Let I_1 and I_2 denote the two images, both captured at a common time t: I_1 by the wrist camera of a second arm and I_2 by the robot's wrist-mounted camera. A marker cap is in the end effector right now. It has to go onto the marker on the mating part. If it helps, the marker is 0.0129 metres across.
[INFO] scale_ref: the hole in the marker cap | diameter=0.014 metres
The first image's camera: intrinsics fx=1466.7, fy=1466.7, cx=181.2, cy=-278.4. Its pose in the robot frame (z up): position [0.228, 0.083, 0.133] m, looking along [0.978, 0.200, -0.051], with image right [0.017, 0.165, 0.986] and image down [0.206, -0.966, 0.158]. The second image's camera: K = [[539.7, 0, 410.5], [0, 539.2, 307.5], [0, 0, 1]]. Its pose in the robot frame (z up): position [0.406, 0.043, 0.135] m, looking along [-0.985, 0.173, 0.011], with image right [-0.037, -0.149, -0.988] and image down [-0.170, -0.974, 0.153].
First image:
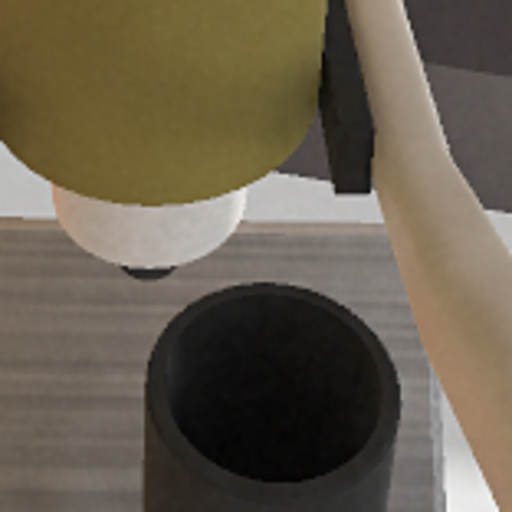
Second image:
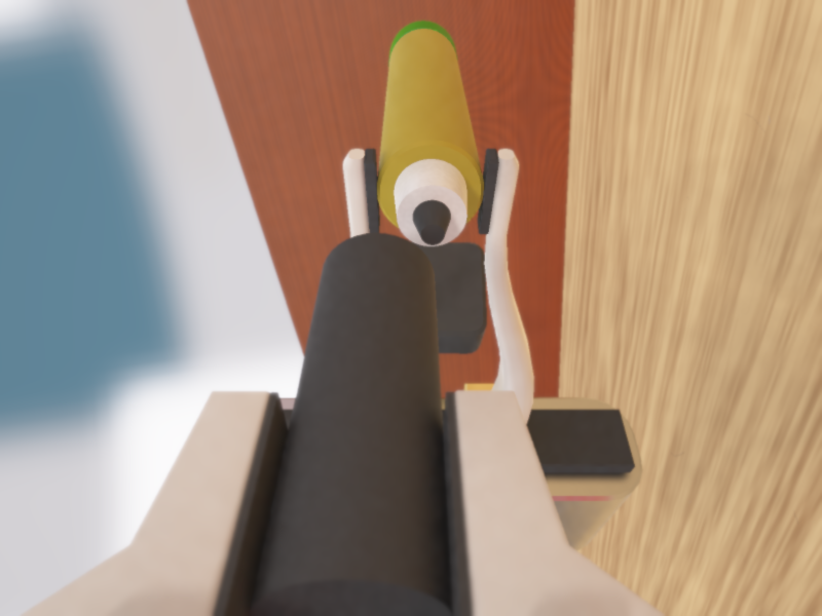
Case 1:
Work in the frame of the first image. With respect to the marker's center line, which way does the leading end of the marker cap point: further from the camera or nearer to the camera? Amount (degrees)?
0°

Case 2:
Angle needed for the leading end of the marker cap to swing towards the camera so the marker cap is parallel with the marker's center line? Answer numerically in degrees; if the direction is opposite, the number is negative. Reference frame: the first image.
0

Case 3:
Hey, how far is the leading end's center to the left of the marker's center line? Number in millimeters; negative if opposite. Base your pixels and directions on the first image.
-8.3

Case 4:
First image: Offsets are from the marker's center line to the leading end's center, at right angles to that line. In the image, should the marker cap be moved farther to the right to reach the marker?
No

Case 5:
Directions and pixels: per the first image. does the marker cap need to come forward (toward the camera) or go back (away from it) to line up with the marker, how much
back, 1.0 mm

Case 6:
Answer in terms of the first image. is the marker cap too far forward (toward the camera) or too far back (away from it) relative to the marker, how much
too far forward, 1.0 mm

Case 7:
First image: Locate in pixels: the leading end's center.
x=273, y=382

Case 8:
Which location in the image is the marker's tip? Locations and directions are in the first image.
x=148, y=255

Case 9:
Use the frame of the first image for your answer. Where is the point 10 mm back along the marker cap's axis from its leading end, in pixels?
x=265, y=481

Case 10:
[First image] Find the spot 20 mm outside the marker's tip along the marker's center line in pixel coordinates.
x=144, y=463

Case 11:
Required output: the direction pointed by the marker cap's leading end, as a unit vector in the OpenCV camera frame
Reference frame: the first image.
[0.03, -0.88, -0.47]

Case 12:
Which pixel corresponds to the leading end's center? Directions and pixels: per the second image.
x=378, y=279

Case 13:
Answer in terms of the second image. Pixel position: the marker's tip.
x=432, y=235

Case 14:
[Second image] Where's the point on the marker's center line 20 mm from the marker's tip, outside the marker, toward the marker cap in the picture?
x=437, y=318

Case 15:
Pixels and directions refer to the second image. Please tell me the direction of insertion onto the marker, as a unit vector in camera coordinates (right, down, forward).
[0.00, -0.65, 0.76]

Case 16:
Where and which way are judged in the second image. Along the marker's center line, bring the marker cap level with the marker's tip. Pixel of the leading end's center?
x=381, y=242

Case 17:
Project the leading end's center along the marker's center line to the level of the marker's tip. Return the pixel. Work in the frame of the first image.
x=281, y=276

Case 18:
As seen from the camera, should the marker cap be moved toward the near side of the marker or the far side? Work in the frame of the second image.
near

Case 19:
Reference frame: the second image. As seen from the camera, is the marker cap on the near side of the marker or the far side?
far
